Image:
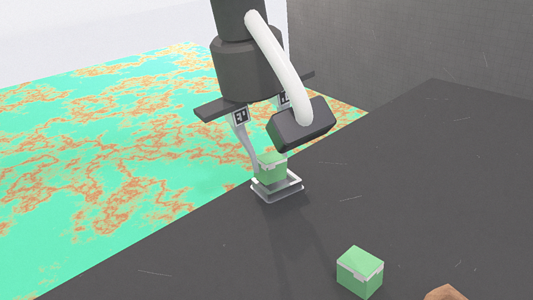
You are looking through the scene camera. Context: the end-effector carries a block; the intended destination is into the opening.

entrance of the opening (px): (276, 179)
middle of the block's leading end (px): (270, 177)
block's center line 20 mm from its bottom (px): (270, 160)
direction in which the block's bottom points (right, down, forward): [-0.02, 0.89, 0.45]
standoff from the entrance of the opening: 1.7 mm
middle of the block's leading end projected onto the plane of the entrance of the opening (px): (270, 179)
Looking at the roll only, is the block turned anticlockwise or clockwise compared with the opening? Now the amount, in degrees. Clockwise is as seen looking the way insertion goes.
anticlockwise, 5°
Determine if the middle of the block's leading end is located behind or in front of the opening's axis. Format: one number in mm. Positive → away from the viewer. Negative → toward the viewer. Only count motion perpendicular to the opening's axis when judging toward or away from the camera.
1.4
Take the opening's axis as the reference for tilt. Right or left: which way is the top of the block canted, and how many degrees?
Right, 6 degrees
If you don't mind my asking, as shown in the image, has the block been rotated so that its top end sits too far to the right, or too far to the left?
Its top end sits 6° too far to the right.
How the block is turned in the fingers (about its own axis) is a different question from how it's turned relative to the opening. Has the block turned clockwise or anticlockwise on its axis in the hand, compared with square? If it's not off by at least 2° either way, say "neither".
anticlockwise
